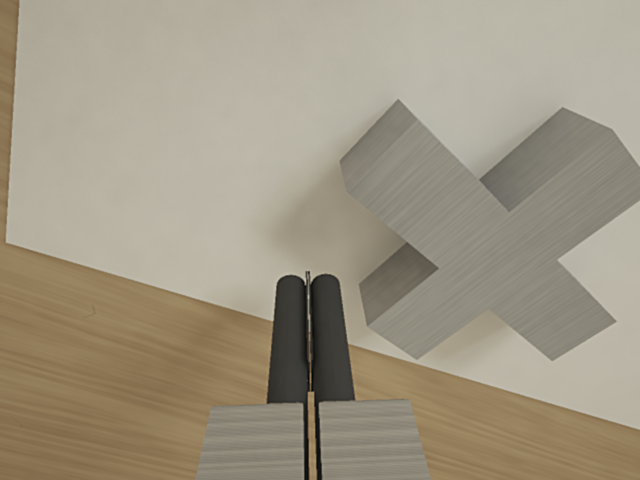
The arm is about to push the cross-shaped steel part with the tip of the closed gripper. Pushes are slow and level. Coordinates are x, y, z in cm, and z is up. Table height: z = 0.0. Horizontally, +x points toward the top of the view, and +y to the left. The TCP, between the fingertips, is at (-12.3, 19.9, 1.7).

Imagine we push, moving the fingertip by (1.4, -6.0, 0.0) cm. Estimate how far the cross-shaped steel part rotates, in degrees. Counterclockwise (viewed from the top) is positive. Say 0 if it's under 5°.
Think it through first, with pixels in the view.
The push goes from (308, 285) to (497, 247).
In the view, it goes mostly right.
The center of mass is at (483, 244). Projected to the push's height, it's at (489, 252).
The push's line passes through the center of mass.
Pushing right, through the center of mass, slides it with almost no turn.
Answer: 0
